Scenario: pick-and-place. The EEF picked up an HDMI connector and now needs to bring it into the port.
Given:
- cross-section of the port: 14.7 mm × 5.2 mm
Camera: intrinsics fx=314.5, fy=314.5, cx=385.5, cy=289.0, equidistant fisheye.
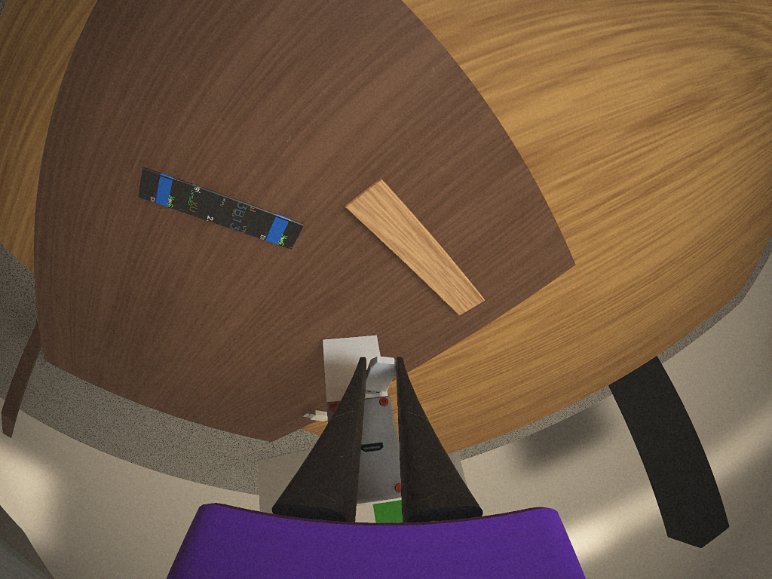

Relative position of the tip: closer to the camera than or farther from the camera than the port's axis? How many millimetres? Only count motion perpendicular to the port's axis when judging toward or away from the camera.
Farther, 42.0 mm
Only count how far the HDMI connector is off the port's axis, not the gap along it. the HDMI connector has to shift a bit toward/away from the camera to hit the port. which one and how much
toward, 42.0 mm
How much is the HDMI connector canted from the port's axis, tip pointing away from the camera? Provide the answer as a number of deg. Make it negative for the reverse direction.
-1
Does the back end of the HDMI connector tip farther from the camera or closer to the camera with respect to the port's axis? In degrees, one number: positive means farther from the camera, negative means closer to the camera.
1
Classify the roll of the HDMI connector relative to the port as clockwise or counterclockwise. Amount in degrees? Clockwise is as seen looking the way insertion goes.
Clockwise, 9 degrees
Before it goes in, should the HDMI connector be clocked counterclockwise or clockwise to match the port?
counterclockwise
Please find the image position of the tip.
(372, 391)
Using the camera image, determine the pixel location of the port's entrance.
(372, 447)
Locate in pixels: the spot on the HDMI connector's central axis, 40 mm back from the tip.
(384, 364)
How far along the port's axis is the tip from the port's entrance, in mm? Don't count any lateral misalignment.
Unclear from this far: probably 0 to 6 mm. A closer look would help.
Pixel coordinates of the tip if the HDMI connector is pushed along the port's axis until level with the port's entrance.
(372, 392)
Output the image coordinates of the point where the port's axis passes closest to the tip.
(372, 446)
